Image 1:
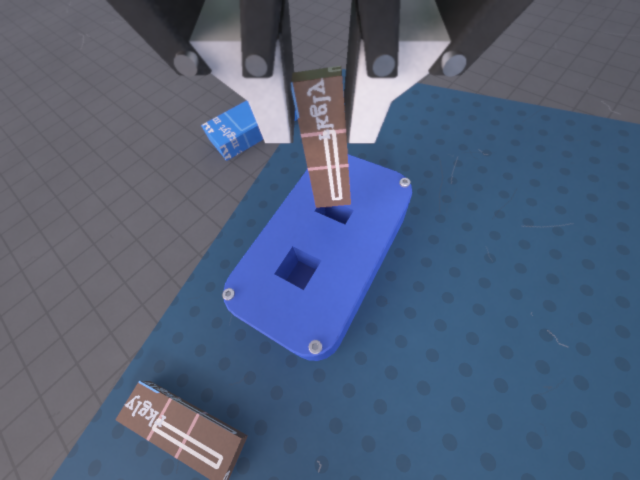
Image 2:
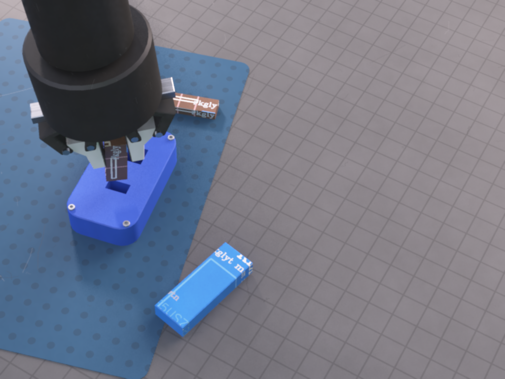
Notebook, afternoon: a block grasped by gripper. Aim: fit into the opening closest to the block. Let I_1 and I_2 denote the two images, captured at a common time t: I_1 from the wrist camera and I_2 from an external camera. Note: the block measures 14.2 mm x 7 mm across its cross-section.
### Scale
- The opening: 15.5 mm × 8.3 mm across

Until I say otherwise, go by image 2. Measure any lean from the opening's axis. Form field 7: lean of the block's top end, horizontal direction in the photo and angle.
Right, 3°
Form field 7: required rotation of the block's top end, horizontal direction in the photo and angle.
Left, 3°
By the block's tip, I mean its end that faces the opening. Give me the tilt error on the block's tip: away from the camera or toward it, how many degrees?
Away from the camera, 12°
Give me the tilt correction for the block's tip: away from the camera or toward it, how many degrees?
Toward the camera, 12°
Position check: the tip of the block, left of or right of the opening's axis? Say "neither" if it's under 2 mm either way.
neither
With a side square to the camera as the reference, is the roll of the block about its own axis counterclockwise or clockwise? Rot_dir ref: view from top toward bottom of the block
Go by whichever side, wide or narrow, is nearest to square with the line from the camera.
counterclockwise
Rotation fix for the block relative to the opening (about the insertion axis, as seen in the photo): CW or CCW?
CW
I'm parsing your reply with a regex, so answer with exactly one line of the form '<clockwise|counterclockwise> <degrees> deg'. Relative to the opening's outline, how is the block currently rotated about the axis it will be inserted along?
counterclockwise 30 deg
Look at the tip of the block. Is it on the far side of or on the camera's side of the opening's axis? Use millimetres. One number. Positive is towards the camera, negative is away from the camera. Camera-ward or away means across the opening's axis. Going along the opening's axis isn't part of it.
-1.4
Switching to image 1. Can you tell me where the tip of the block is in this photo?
[333, 200]
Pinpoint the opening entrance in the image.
[333, 210]
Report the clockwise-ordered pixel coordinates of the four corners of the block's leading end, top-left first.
[316, 196], [350, 193], [351, 204], [315, 207]
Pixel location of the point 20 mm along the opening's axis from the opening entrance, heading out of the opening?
[331, 181]
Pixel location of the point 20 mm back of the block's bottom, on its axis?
[327, 158]
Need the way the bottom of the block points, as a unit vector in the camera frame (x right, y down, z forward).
[0.14, 0.63, 0.77]
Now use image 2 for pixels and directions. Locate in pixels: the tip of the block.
[116, 175]
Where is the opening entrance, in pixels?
[117, 186]
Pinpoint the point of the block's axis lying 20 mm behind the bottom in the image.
[115, 161]
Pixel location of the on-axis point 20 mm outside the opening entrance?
[115, 167]
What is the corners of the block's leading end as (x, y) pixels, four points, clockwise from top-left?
[105, 172], [126, 170], [127, 179], [106, 181]
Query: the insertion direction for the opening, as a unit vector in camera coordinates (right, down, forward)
[-0.04, 0.61, 0.79]
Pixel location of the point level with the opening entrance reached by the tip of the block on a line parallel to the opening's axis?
[117, 185]
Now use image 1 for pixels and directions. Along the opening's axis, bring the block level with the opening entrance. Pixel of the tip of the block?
[334, 213]
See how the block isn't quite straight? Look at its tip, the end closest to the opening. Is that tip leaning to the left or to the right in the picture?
Right
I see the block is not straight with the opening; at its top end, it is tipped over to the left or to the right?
It is tipped to the left.
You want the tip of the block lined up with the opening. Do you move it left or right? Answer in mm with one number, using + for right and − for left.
-0.1
